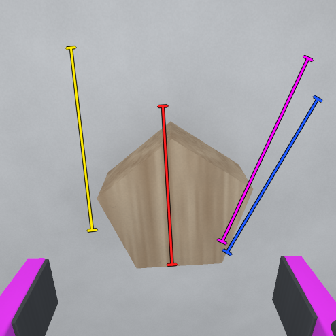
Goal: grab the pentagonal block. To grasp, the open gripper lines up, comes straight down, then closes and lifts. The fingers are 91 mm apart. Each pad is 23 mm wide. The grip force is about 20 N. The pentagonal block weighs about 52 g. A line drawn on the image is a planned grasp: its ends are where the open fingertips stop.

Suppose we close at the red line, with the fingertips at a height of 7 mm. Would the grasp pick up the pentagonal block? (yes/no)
yes
